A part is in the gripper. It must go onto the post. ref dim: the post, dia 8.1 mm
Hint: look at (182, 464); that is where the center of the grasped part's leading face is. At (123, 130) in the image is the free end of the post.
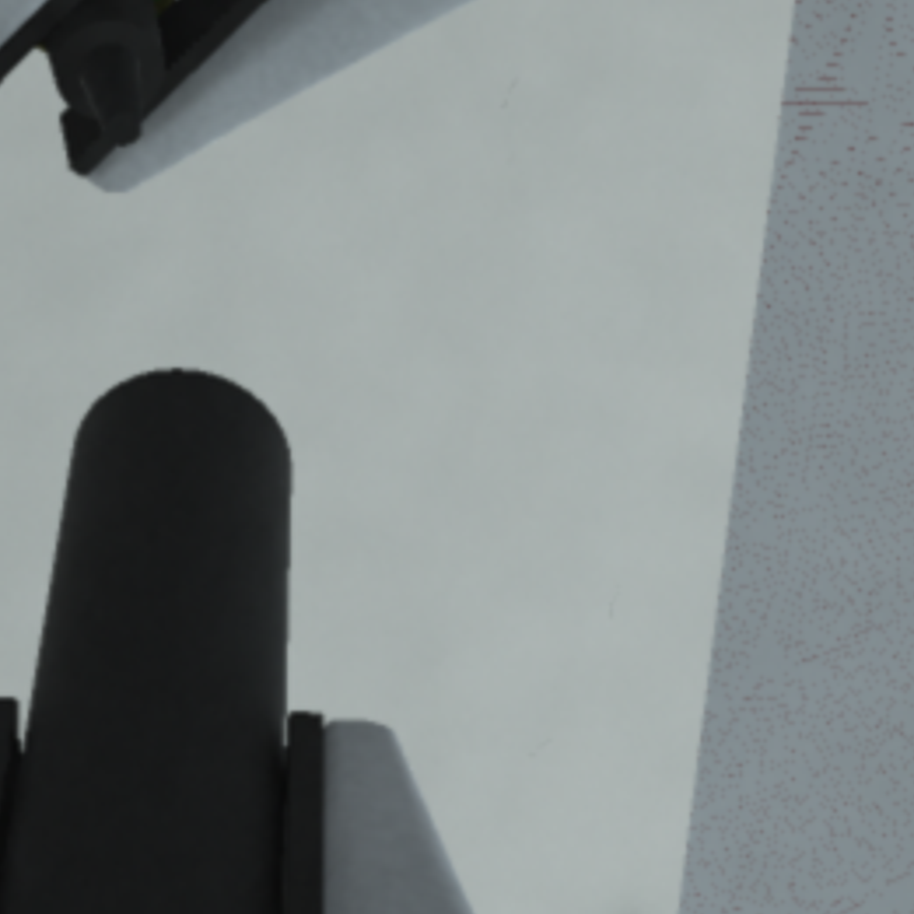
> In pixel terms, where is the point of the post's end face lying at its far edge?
(127, 145)
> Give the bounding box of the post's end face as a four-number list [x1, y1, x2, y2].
[104, 113, 142, 146]
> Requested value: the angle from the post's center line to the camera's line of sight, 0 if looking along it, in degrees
36
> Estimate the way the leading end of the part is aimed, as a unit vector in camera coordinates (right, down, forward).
[0.00, -0.66, 0.75]
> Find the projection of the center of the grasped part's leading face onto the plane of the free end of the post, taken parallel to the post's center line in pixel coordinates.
(104, 124)
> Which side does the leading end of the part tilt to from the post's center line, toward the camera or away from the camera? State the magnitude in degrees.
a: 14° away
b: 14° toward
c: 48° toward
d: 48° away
a
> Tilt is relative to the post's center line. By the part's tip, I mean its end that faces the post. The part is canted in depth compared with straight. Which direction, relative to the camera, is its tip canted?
Away from the camera
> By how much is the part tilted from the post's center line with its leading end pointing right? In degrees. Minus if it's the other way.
9
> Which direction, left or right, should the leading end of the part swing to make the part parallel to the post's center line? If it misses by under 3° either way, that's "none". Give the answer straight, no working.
Left
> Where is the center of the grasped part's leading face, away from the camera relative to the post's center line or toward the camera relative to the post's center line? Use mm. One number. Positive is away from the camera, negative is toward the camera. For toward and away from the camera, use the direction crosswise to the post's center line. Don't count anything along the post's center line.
-1
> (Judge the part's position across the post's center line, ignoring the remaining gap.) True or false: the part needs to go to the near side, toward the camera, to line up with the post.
False
